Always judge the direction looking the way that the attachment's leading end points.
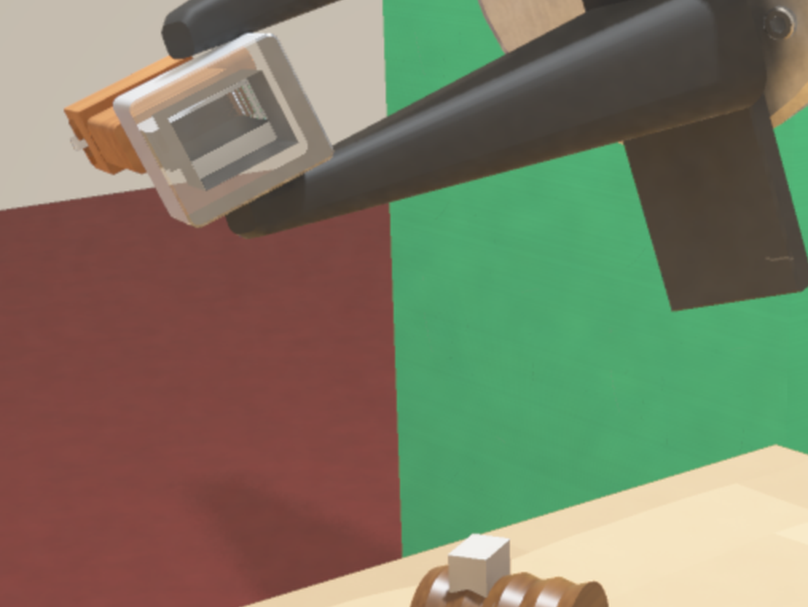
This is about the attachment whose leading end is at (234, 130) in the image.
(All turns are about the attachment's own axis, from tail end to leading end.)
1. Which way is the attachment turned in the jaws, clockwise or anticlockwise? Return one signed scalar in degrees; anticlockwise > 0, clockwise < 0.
-9
